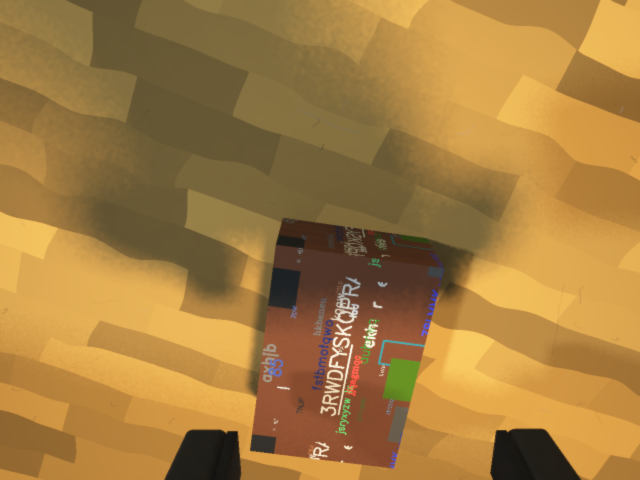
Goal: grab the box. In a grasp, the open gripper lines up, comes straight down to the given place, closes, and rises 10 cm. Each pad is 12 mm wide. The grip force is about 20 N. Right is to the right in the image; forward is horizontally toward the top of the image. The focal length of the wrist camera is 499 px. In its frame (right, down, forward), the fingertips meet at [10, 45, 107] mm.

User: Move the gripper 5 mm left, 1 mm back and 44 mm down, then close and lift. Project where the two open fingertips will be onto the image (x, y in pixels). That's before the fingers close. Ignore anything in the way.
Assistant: [245, 345] and [426, 345]

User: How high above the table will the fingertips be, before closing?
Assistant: 11 mm

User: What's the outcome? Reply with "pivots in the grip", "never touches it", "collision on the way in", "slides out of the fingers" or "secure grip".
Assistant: secure grip

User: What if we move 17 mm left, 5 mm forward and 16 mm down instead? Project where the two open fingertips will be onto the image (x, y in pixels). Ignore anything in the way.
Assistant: [179, 387] and [403, 386]
